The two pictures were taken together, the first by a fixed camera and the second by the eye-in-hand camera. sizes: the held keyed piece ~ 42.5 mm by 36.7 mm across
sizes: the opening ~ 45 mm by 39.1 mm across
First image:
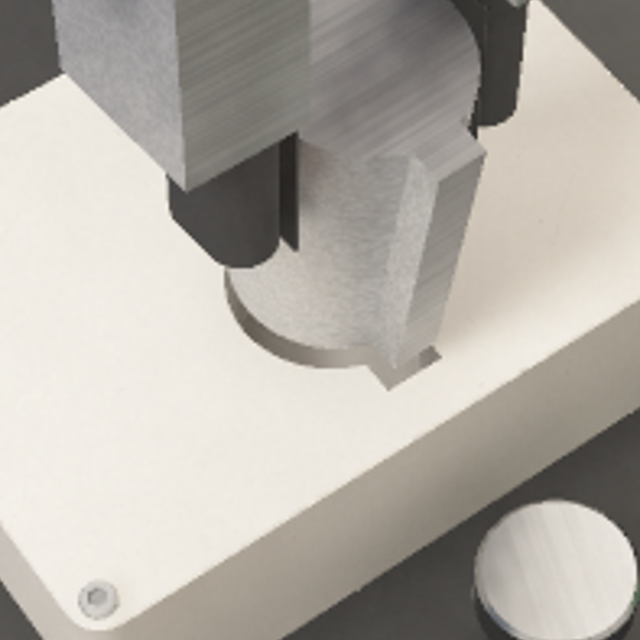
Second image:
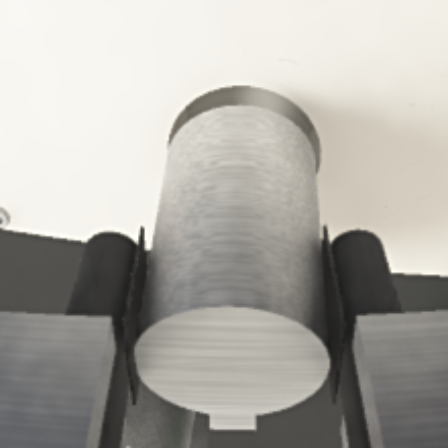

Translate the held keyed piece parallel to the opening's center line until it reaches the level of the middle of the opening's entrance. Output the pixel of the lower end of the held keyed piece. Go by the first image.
(330, 277)
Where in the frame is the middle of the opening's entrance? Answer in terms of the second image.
(244, 154)
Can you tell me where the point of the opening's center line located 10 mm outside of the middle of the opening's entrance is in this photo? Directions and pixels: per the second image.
(240, 176)
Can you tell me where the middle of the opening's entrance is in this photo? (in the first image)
(332, 277)
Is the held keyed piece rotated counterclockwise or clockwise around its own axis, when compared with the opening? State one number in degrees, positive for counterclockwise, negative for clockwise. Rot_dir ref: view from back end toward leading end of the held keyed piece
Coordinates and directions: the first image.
3.6
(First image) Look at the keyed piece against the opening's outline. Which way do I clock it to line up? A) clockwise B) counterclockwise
A
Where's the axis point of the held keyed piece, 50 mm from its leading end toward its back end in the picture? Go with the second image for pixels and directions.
(233, 328)
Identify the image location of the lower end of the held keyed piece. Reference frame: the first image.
(329, 259)
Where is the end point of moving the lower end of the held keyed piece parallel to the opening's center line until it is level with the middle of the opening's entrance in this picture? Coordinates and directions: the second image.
(242, 153)
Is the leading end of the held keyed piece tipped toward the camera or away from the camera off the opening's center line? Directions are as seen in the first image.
Away
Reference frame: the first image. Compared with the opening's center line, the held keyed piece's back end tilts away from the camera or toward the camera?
Toward
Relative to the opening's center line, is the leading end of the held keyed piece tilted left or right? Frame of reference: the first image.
Left
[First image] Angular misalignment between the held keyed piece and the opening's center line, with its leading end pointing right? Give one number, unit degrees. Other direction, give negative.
-6.3
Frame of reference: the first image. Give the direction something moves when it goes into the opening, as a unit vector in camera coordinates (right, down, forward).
[-0.03, 0.46, 0.89]
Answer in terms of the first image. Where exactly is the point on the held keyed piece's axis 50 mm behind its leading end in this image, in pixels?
(356, 94)
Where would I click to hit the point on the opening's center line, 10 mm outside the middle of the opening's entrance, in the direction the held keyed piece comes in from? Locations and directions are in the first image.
(331, 245)
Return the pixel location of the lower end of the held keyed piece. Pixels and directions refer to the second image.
(240, 166)
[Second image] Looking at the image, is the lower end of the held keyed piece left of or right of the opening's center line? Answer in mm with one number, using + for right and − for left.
-0.3
